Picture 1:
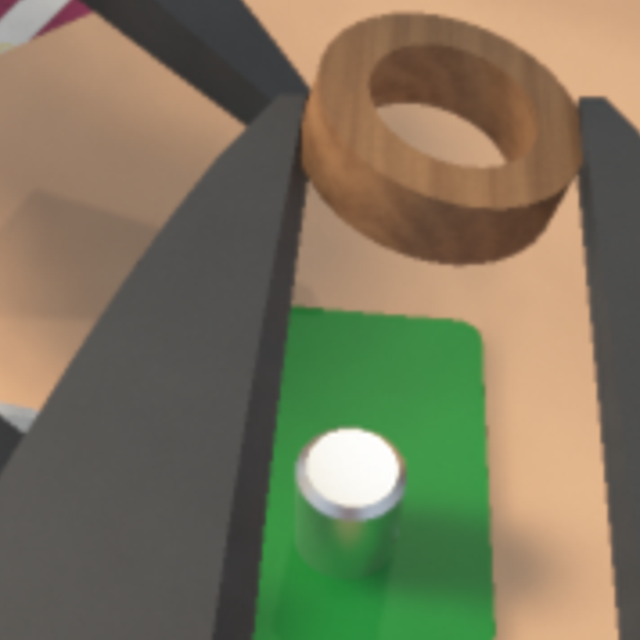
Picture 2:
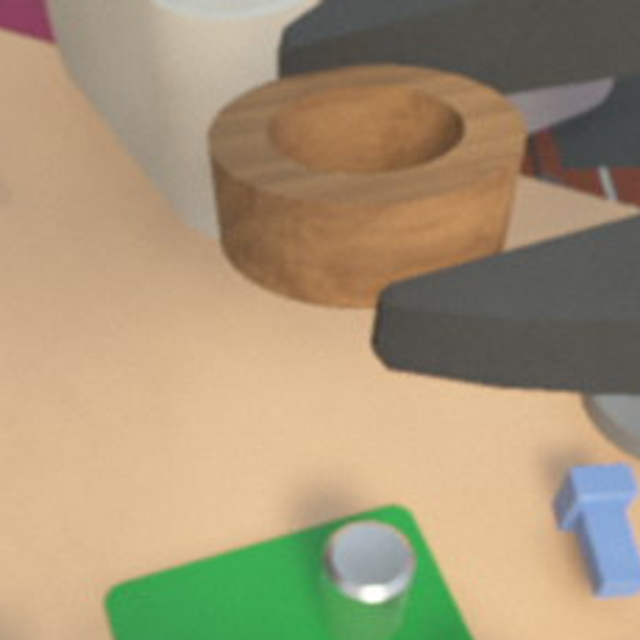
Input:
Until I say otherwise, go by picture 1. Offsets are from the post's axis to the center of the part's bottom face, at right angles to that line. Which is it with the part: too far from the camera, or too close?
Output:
Too far from the camera, 6 mm.

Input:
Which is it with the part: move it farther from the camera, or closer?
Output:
Move it closer to the camera, 6 mm.

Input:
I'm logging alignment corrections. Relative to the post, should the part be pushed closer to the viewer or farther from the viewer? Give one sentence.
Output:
It should be pushed closer to the viewer.

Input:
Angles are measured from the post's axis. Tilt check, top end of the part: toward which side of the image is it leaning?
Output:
Right

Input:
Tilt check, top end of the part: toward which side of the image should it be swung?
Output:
Left

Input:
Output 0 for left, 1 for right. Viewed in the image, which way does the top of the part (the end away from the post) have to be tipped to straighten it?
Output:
0

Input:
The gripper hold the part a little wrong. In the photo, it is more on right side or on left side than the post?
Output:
Right side

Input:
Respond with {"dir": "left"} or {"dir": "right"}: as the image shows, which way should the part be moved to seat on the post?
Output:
{"dir": "left"}
